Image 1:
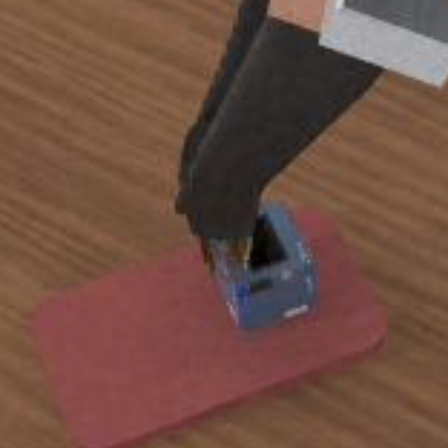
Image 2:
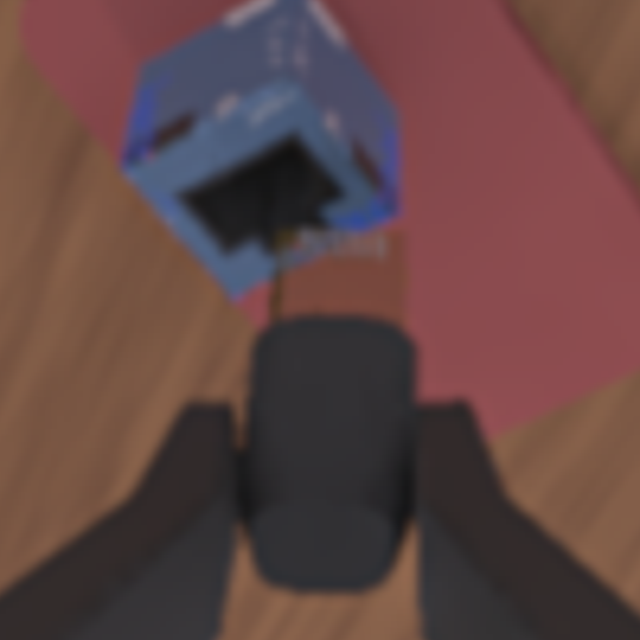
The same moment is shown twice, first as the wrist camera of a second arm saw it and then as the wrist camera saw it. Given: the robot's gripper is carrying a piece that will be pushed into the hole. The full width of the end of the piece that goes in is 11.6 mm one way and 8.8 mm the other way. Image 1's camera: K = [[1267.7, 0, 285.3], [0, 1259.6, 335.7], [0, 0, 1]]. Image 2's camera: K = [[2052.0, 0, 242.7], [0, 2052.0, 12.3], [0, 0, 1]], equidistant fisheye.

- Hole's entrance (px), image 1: (259, 242)
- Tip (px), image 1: (233, 258)
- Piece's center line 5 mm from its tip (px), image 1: (230, 244)
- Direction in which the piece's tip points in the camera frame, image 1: [0.07, 0.54, 0.84]
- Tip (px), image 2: (343, 257)
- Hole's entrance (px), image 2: (260, 195)
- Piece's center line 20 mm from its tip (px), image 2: (332, 410)
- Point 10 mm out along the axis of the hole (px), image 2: (254, 262)
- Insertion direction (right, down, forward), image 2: [0.06, -0.51, 0.86]
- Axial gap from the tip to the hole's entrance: 4 mm
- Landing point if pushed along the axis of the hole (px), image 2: (344, 229)
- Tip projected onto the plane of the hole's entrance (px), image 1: (234, 269)

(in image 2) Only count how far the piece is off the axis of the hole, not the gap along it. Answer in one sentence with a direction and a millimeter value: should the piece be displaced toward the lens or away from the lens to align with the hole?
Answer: It should be displaced 3 mm toward the lens.

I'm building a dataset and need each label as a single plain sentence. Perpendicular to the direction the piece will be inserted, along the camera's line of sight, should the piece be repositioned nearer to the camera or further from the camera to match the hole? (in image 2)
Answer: It should be repositioned nearer to the camera.

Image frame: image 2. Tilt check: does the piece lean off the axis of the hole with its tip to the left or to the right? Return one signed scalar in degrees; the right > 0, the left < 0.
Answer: 1

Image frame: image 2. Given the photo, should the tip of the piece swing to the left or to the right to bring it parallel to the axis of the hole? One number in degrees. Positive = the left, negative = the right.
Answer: 1

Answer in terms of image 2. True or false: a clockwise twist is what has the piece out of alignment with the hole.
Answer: True

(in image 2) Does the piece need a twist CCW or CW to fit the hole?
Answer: It needs a 31° twist CCW.

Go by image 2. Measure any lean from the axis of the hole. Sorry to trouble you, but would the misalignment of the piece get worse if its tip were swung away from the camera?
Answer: No

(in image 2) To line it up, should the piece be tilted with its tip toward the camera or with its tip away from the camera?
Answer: Tilt it 2° with its tip away from the camera.

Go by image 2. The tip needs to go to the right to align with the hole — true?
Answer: No

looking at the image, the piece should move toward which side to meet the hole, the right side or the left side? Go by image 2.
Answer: the left side

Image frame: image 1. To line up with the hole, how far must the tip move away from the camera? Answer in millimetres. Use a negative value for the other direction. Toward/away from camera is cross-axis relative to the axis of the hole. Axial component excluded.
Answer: 6

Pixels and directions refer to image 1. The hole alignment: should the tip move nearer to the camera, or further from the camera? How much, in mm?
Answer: 6 mm further
